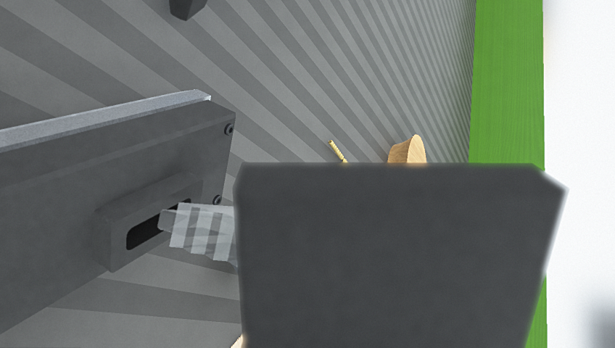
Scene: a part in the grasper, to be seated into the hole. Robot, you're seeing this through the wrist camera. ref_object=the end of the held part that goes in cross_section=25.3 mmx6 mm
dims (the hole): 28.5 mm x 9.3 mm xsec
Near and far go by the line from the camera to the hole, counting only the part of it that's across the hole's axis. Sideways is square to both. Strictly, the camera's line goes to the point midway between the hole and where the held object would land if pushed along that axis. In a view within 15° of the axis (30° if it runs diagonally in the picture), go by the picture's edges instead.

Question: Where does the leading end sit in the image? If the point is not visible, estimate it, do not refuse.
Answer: [184, 219]

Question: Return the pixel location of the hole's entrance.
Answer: [161, 222]

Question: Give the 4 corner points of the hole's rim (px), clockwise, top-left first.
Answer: [126, 230], [191, 196], [189, 216], [125, 252]

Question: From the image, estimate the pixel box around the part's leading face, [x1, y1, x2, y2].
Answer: [157, 209, 207, 228]

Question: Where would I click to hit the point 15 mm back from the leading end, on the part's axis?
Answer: [222, 229]

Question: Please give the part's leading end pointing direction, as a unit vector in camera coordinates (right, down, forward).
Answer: [-0.91, -0.17, 0.37]

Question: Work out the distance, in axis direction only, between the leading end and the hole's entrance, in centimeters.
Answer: 0.9 cm

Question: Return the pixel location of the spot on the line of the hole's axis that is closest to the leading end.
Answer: [180, 234]

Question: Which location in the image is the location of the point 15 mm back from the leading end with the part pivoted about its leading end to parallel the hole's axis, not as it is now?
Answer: [219, 240]

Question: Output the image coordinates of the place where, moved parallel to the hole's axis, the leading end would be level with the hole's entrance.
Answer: [164, 207]

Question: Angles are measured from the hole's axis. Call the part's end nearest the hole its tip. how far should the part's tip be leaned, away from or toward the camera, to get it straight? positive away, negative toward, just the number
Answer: -8°

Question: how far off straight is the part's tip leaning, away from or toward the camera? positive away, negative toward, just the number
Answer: +8°

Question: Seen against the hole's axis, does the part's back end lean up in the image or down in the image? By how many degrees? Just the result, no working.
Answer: up, 13°

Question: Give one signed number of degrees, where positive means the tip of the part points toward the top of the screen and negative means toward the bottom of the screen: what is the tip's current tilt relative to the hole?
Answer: -13

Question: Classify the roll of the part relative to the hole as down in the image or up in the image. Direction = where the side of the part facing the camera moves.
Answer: up

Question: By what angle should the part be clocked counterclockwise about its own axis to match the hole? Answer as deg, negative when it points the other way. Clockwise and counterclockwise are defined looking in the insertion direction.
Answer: 27

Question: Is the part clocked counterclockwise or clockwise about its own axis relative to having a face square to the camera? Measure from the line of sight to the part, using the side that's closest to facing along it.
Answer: counterclockwise

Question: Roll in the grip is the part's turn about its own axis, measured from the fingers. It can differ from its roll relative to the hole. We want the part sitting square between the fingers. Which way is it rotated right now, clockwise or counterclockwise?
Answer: Right now it's rotated clockwise, by 27°.

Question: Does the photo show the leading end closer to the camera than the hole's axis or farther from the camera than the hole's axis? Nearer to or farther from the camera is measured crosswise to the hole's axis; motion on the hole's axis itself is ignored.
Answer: closer
